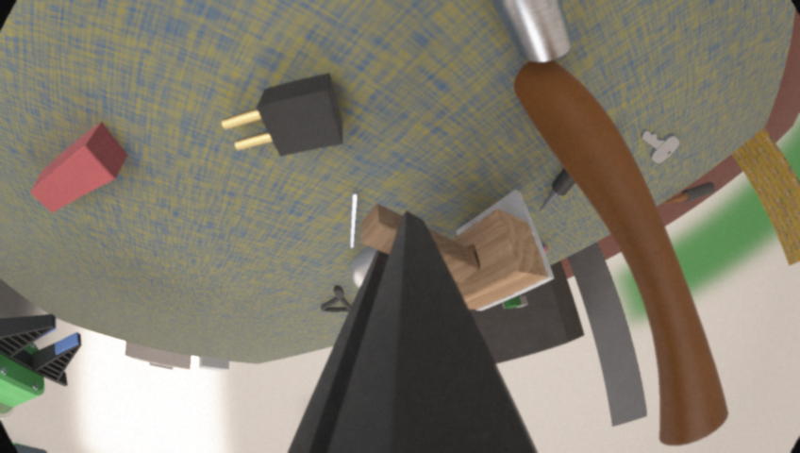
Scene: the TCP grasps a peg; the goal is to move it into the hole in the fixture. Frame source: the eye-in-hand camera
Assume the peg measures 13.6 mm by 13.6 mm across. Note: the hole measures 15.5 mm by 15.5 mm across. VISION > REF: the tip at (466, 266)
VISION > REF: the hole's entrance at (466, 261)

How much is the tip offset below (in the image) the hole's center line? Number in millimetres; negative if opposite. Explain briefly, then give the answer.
Tip at (466, 266), hole at (466, 261)
Gap along the axis ≈ 1.7 mm
Pushed straight in, it lands at (468, 267)
Its miss has a component of 5.1 px toward the bottom of the picture
Scale that way ≈ 1.89 px/mm
Offset = 5.1 / 1.89 = 2.7 mm
Answer: 2.7
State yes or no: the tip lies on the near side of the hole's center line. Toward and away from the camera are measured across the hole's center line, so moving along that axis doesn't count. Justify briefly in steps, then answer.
Tip at (466, 266), hole at (466, 261)
Gap along the axis ≈ 1.7 mm
Pushed straight in, it lands at (468, 267)
Its miss has a component of 2.9 px to the near side
Scale that way ≈ 1.42 px/mm
Offset = 2.9 / 1.42 = 2.0 mm
Answer: Yes
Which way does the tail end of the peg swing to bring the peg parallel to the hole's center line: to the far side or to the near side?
Near side
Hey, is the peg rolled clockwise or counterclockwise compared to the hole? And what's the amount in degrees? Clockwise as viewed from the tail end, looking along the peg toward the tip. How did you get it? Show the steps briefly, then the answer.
Across its tip, its midline runs from (457, 273) to (475, 259)
Matched to the hole, that would run from (457, 271) to (476, 261)
So it's rolled about 12° counterclockwise
Answer: 12° counterclockwise
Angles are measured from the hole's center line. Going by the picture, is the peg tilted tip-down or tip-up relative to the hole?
tip-down
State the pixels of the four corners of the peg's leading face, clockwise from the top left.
(454, 264), (472, 249), (479, 269), (460, 284)
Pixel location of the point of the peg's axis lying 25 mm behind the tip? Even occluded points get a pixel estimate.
(431, 250)
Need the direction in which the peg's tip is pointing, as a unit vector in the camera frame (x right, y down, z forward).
[0.80, 0.38, 0.47]
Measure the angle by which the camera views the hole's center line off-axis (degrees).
41
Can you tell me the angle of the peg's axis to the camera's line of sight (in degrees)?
47
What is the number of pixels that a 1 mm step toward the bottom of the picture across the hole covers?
1.9
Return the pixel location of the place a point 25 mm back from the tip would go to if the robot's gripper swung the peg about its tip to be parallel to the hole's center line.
(431, 260)
